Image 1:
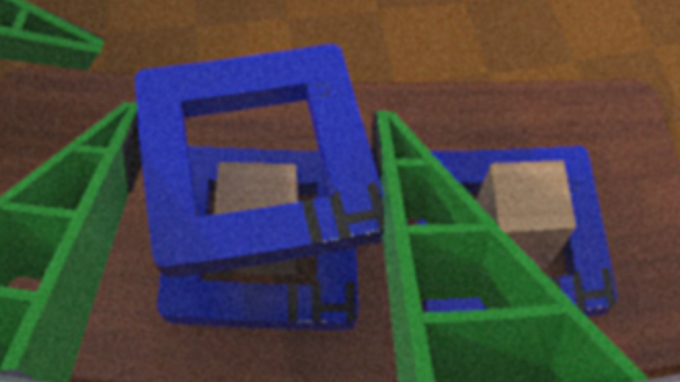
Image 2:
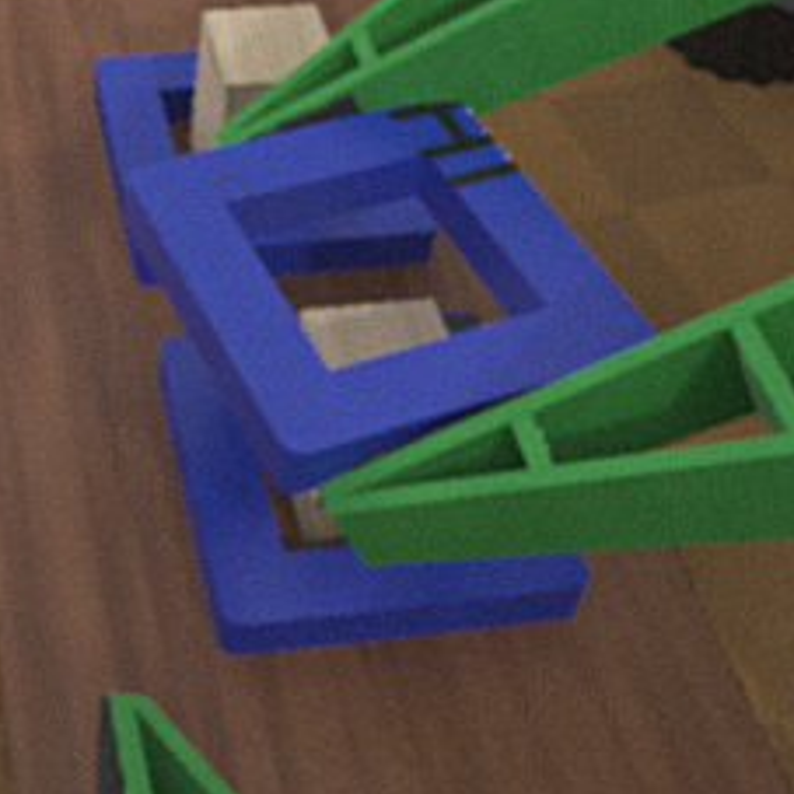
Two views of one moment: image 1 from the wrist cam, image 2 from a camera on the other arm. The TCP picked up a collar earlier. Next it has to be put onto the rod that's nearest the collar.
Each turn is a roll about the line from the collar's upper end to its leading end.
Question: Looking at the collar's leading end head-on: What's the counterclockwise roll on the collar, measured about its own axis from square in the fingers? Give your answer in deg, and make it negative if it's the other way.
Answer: -12.7
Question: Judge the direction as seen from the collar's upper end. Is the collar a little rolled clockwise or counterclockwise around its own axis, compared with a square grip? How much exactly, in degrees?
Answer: 12.7 deg counterclockwise
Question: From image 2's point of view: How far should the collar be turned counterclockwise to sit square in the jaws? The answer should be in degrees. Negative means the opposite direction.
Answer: -12.7
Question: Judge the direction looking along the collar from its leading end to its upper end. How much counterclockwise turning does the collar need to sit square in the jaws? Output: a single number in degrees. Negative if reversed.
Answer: 12.7
